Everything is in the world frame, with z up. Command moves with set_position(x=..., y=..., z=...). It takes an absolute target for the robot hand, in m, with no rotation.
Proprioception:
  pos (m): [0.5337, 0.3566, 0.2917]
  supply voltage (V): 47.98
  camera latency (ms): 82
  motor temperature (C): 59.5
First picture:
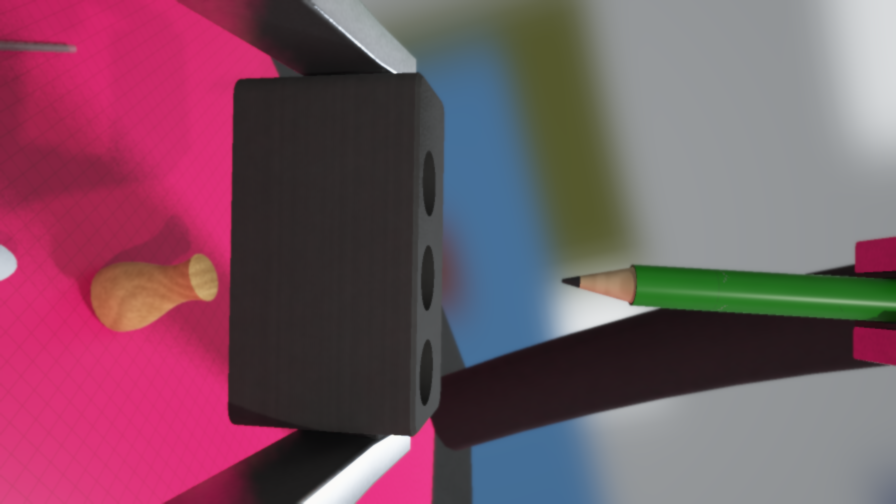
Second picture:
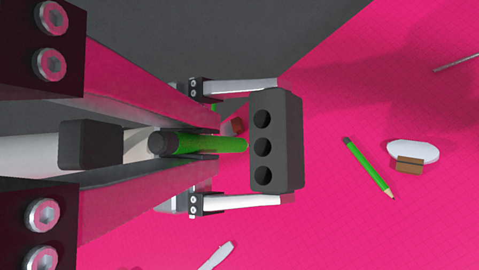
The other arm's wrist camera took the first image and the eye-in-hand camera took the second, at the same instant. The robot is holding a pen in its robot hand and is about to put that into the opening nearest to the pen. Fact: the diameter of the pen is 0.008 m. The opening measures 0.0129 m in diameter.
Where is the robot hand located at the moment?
[0.5337, 0.3566, 0.2917]

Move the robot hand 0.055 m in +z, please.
set_position(x=0.5337, y=0.3566, z=0.3467)
